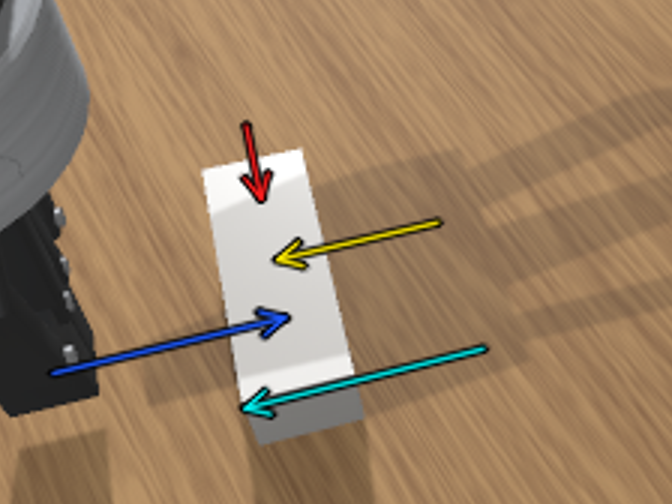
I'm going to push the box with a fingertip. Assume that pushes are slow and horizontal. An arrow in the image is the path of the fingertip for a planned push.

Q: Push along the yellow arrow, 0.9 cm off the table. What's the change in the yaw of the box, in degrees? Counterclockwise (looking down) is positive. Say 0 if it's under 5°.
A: 17
